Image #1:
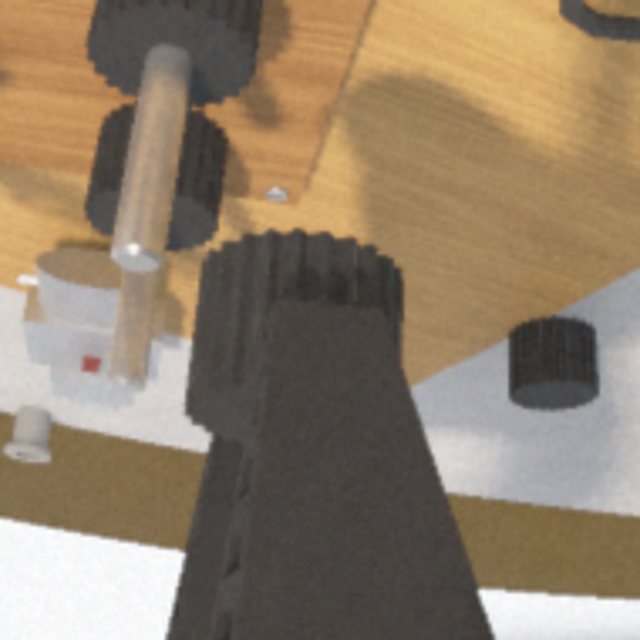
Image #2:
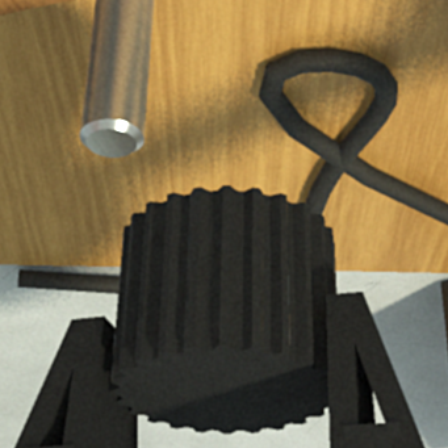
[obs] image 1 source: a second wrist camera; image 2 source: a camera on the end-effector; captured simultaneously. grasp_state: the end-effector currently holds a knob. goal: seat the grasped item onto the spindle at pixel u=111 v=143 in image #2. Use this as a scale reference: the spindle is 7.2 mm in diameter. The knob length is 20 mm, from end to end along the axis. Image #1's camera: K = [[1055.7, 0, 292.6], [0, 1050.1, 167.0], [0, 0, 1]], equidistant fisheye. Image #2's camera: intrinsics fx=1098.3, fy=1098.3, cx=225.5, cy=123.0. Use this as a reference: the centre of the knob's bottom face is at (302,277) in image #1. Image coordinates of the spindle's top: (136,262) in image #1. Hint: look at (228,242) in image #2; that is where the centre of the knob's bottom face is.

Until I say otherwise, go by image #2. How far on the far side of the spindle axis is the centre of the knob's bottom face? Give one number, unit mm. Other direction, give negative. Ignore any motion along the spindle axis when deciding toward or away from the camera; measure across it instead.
17
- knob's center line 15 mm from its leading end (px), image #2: (226,355)
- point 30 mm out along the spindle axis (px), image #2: (86,402)
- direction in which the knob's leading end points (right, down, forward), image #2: [0.02, -0.81, 0.58]
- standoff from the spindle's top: 2 mm
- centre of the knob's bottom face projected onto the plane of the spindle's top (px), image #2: (228,228)
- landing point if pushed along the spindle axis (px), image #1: (303,263)
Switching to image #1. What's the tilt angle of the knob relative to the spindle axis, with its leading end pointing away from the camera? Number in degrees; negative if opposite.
0
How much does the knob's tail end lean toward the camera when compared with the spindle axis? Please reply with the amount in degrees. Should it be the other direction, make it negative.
0
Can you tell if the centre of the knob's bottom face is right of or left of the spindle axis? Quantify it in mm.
right, 22 mm
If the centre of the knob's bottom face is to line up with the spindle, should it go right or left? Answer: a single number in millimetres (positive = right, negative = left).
-22
